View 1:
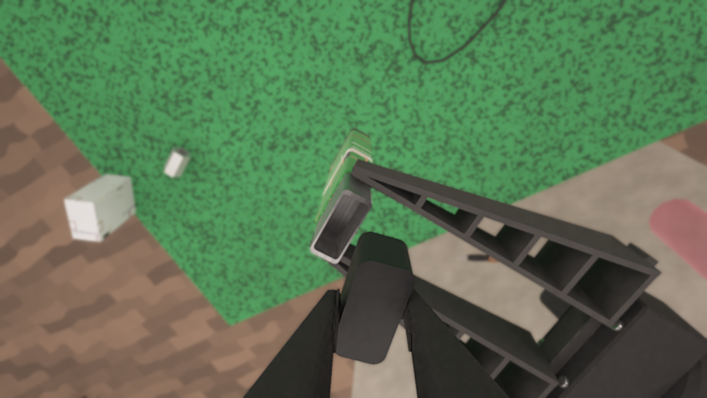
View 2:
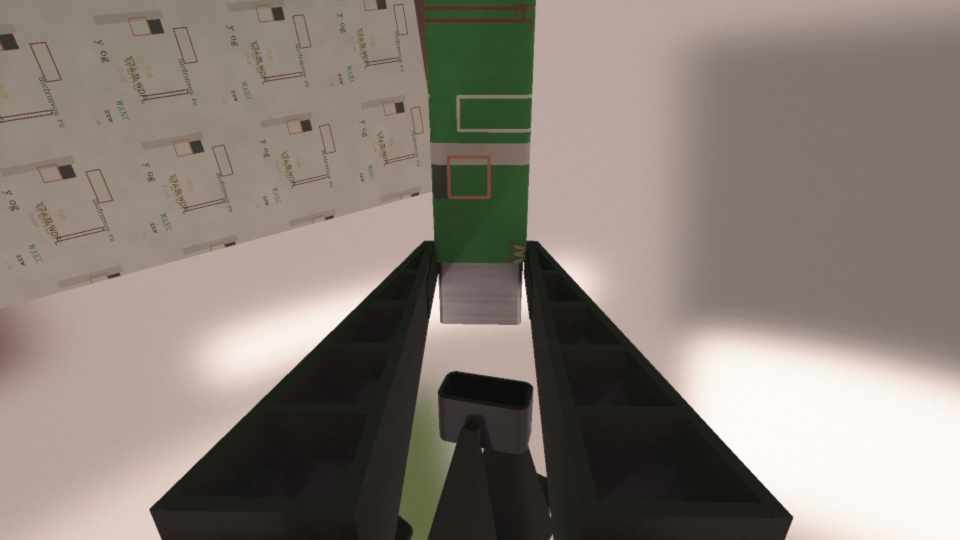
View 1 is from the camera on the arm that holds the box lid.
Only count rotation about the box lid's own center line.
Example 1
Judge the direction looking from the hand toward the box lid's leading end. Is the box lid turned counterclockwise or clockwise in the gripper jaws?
clockwise
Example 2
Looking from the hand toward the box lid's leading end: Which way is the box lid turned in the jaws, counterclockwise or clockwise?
clockwise
